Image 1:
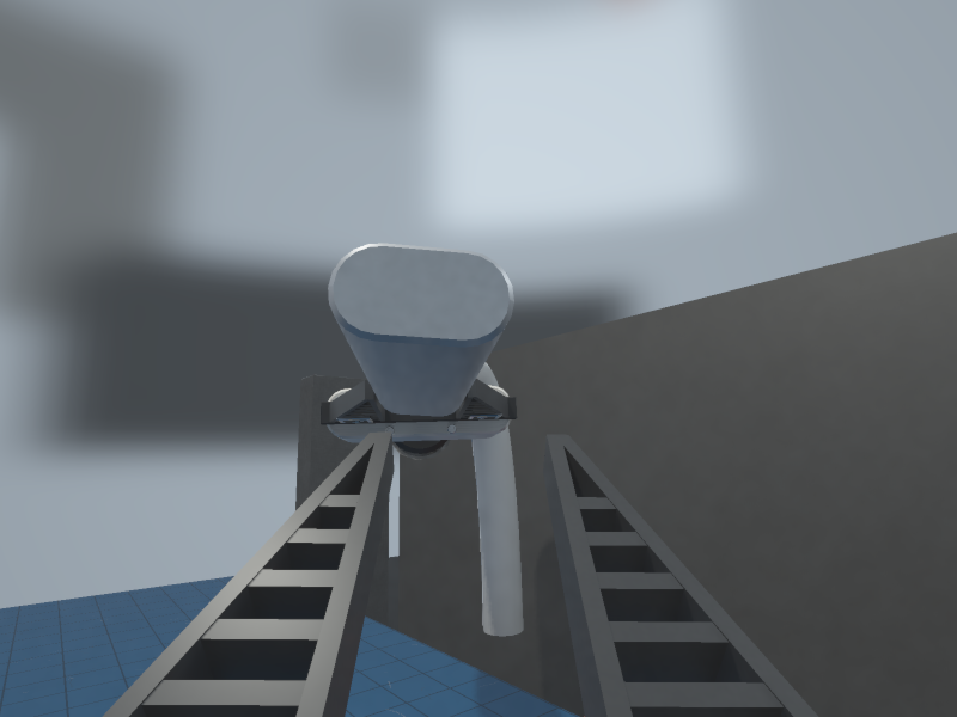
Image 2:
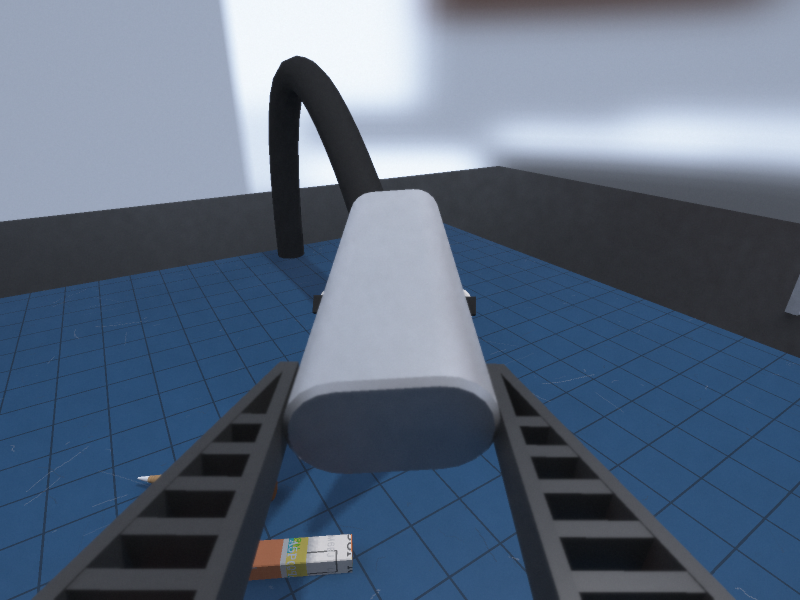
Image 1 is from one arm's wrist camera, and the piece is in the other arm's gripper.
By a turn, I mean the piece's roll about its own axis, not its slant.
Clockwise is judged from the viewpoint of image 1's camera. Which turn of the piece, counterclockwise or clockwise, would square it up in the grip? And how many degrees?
5 degrees counterclockwise

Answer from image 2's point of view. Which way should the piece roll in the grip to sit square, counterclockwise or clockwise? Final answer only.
Clockwise

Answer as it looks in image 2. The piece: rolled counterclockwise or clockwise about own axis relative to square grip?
Counterclockwise

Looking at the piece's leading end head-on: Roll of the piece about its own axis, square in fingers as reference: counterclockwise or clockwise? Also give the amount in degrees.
5 degrees clockwise
